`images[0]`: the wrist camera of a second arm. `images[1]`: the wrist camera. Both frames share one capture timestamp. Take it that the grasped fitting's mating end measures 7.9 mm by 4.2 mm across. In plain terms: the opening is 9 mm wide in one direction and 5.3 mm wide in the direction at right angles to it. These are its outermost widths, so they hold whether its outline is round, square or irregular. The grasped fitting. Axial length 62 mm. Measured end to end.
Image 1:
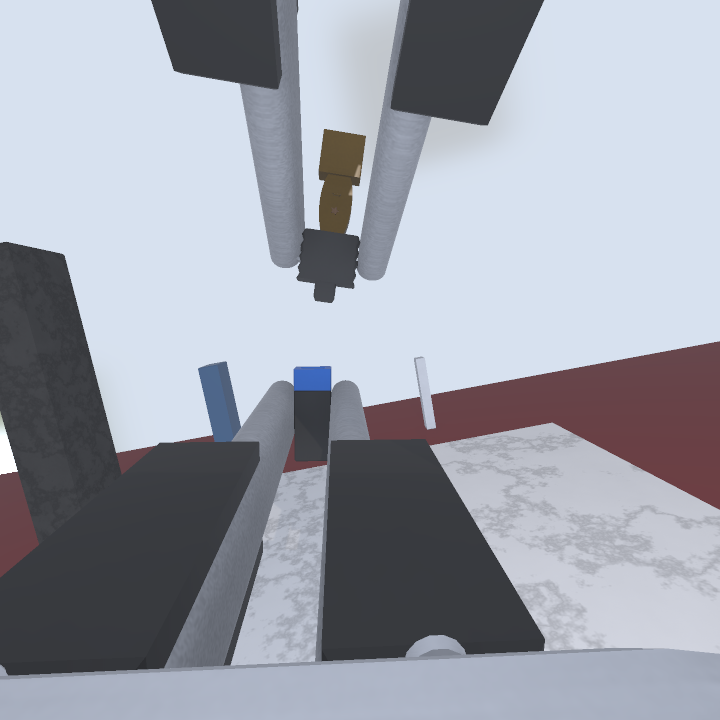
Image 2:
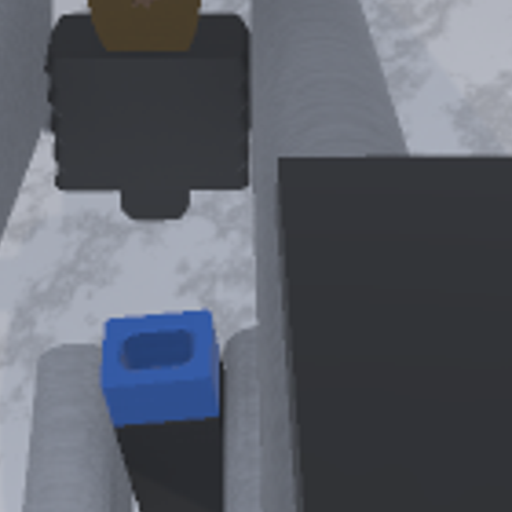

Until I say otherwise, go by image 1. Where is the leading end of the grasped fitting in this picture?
(323, 301)
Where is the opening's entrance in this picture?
(312, 367)
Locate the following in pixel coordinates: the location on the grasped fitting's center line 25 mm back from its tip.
(332, 235)
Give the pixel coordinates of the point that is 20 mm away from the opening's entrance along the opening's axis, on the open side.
(312, 315)
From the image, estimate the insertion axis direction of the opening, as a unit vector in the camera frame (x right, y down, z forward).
[0.00, 1.00, 0.09]
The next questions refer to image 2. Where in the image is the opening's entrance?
(156, 347)
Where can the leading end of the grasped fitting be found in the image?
(155, 209)
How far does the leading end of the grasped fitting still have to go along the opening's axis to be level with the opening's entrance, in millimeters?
25.1 mm
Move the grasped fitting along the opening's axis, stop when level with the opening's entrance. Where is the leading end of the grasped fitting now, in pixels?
(188, 344)
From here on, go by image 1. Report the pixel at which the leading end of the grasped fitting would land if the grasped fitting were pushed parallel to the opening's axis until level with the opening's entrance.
(323, 367)
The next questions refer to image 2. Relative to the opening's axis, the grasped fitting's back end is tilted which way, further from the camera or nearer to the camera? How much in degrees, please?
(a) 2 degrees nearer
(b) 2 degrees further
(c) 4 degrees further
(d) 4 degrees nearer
b
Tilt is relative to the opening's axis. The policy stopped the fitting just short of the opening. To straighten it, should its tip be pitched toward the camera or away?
Its tip should be pitched away from the camera.
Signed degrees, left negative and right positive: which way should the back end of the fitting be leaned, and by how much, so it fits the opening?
-8°
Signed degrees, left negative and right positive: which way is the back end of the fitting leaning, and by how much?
+8°
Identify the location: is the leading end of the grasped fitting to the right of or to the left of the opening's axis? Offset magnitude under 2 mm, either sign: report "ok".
right
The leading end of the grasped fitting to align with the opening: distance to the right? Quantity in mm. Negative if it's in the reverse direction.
-4.0
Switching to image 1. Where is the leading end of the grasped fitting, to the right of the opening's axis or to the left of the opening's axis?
right
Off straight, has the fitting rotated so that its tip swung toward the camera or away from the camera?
Toward the camera
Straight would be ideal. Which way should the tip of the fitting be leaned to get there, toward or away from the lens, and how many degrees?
Away from the lens, 4°
